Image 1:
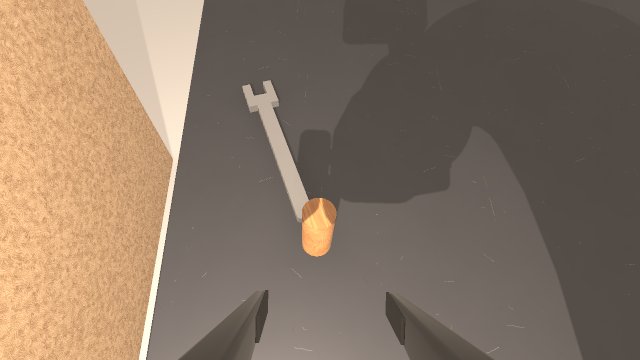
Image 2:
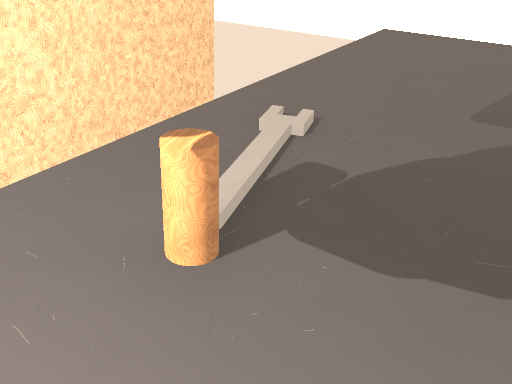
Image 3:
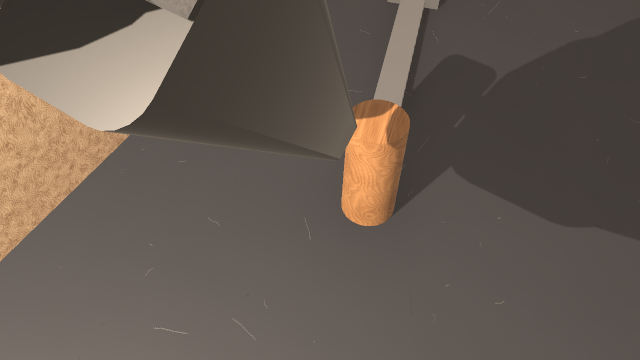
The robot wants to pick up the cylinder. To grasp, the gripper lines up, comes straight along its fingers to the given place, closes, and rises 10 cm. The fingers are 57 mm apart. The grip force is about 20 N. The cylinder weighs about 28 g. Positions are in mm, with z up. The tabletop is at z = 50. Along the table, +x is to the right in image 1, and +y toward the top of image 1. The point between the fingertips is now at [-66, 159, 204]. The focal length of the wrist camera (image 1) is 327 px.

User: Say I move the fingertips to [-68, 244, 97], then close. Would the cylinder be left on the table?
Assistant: No.
